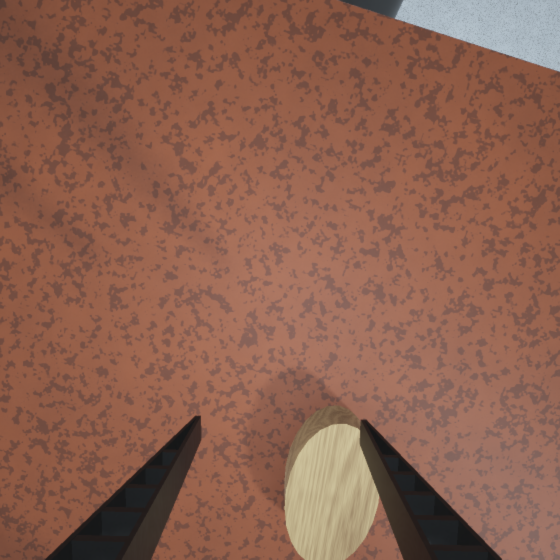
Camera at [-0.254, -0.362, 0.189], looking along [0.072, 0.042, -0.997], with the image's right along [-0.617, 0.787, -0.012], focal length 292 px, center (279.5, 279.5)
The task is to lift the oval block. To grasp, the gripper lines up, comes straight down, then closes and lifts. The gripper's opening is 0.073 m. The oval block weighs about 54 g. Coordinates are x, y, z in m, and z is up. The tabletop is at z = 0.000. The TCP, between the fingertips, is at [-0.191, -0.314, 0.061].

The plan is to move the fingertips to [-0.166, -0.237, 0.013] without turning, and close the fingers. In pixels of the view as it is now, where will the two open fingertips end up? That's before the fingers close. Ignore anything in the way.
[294, 485] and [408, 487]

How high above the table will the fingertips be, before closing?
0.013 m

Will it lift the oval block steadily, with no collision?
No.
